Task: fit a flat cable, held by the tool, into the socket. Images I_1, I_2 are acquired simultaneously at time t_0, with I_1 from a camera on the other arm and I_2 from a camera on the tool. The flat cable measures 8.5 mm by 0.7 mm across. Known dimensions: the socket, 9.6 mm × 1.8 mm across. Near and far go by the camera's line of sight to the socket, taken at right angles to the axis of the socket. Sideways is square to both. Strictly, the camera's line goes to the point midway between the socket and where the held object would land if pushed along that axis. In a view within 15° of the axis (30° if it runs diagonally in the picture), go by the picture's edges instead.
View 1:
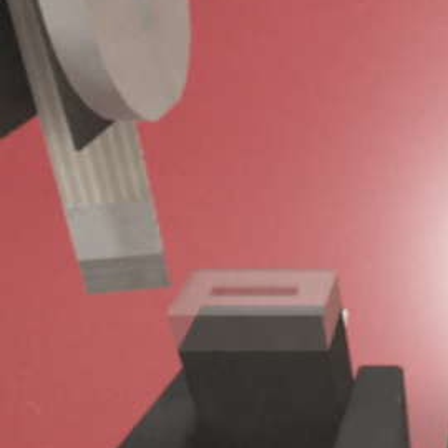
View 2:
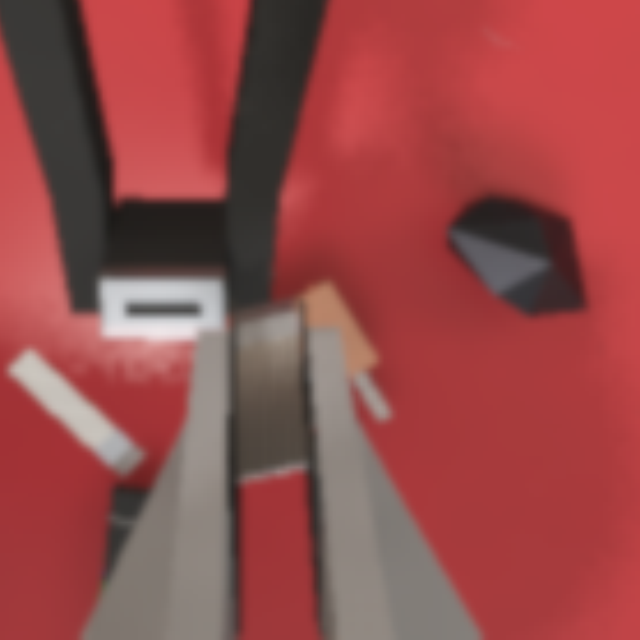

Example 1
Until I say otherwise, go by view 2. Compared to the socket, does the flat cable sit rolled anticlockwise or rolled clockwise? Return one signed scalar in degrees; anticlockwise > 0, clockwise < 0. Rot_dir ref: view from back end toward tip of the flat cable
15
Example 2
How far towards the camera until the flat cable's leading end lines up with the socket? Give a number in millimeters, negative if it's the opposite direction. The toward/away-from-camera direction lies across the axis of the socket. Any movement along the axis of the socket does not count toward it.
-1.3
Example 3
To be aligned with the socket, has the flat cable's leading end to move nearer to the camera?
No
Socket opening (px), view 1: (254, 289)
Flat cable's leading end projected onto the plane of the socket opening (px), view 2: (265, 306)
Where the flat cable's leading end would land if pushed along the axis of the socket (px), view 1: (130, 291)
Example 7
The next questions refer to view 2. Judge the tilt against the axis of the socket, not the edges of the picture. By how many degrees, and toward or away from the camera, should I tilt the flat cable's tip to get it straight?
7 degrees, away from the camera.
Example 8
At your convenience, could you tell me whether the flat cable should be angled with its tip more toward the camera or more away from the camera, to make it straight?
Away
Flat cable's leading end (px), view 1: (129, 289)
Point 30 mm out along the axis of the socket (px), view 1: (189, 6)
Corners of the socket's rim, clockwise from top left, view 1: (212, 284), (299, 284), (295, 293), (207, 293)
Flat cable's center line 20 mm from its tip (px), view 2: (267, 380)
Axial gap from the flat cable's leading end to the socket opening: 0.3 mm
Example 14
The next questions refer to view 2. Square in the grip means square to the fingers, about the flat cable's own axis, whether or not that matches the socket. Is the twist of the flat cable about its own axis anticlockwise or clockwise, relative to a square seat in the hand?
Anticlockwise
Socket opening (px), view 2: (162, 309)
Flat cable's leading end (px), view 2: (265, 307)
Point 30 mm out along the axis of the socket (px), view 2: (152, 397)
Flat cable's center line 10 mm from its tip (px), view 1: (108, 202)
